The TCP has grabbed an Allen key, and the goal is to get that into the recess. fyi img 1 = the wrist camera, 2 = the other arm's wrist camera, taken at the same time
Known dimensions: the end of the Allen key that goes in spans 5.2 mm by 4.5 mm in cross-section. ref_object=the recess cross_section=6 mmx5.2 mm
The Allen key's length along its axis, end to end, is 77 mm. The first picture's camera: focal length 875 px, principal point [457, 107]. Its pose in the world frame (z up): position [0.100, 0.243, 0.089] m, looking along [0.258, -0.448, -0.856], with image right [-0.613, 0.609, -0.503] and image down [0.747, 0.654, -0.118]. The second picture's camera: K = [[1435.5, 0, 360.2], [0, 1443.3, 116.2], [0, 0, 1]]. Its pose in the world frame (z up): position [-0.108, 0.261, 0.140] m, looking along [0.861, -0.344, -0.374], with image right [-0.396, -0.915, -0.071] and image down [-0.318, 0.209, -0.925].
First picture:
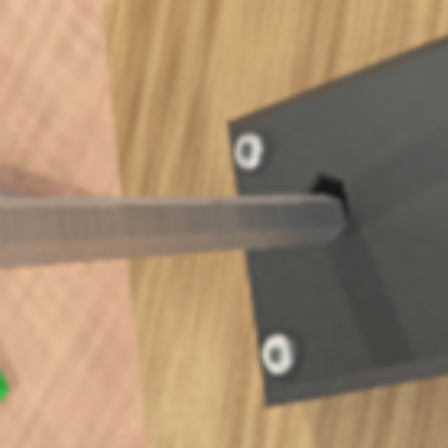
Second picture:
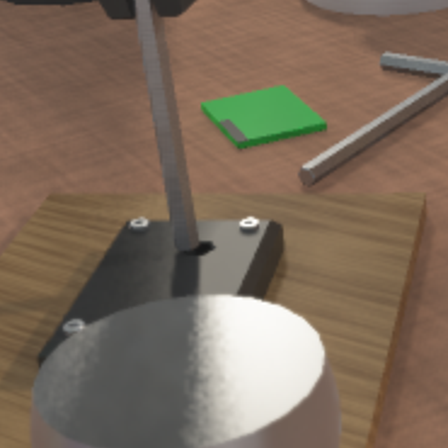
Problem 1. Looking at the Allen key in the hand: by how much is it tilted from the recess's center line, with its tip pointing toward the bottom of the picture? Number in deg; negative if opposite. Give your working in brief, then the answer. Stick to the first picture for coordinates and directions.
Tip at [329, 218]
30 mm back along its center line: [89, 229]
If it were straight, that would be at [87, 215]
The difference has a component of 13.9 px toward the bottom of the picture
At about 12.95 px/mm, that's 13.9 / 12.95 = 1.1 mm
Its rear end leans asin(1.1 / 30) = 2° that way, so its tip points toward the top of the picture
Answer: -2
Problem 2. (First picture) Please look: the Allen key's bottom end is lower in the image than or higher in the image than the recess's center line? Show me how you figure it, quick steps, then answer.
Tip at [329, 218], recess at [324, 202]
Gap along the axis ≈ 0.8 mm
Pushed straight in, it lands at [333, 218]
Its miss has a component of 15.6 px toward the bottom of the picture
Scale that way ≈ 9.26 px/mm
Offset = 15.6 / 9.26 = 1.7 mm
Answer: lower
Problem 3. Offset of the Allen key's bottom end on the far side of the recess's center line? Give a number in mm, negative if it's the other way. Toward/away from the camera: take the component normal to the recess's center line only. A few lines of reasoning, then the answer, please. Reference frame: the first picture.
The first picture: tip at [329, 218], recess at [324, 202]
The second picture: tip at [187, 246], recess at [198, 248]
Let g be the gap along the axis, d the offset away from the first picture's camera, and s the offset downward in the first picture
s ≈ 1.7 mm
In the first picture it looks -0.6 mm out along the axis: 0.63 g + 0.78 d - 0.01 s = -0.6
In the second picture it looks 0.6 mm out along the axis: 0.9 g + 0.38 d + 0.24 s = 0.6
Solving: g = 0.8 mm, d = -1.4 mm
Answer: -1.4
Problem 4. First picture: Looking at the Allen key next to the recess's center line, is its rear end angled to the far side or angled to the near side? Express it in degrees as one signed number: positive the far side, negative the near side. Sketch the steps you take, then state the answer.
Tip at [329, 218]
30 mm back along its center line: [89, 229]
If it were straight, that would be at [87, 215]
The difference has a component of 2.6 px to the near side
At about 8.36 px/mm, that's 2.6 / 8.36 = 0.3 mm
Its rear end leans asin(0.3 / 30) = 1° that way, so its tip points to the far side
Answer: -1
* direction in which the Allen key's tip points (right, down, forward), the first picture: [0.50, 0.08, 0.86]
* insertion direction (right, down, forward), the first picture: [0.50, 0.12, 0.86]
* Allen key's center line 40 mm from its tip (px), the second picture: [155, 54]
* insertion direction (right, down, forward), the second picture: [0.07, 0.92, 0.37]
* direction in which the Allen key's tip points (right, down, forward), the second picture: [0.11, 0.92, 0.37]
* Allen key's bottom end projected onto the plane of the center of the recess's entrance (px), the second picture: [188, 250]
